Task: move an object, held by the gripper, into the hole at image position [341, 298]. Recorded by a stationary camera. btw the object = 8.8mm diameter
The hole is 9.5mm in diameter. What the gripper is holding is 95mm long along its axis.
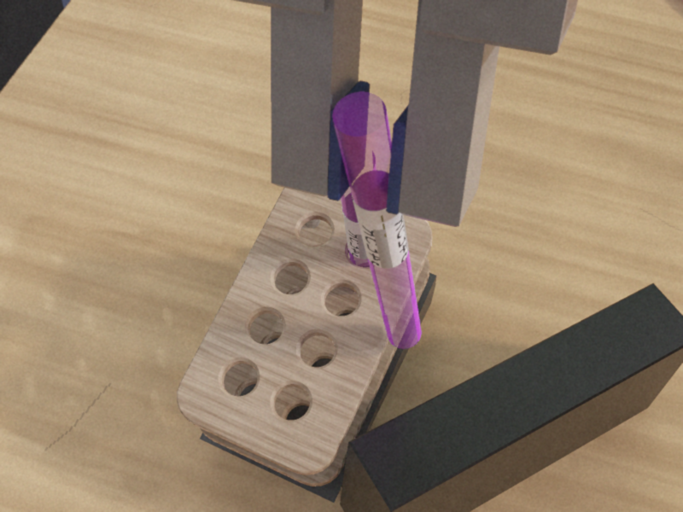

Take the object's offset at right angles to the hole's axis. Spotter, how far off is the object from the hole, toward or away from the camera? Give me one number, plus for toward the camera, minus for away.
+13.0 mm

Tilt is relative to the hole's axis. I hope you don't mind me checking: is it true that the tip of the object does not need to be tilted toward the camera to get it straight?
Yes

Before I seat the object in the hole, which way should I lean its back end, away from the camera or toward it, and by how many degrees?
Toward the camera, by 6 degrees.

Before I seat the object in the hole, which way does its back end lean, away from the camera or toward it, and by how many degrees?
Away from the camera, by 6 degrees.

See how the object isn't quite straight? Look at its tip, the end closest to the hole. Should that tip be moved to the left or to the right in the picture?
Left

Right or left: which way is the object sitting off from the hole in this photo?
right
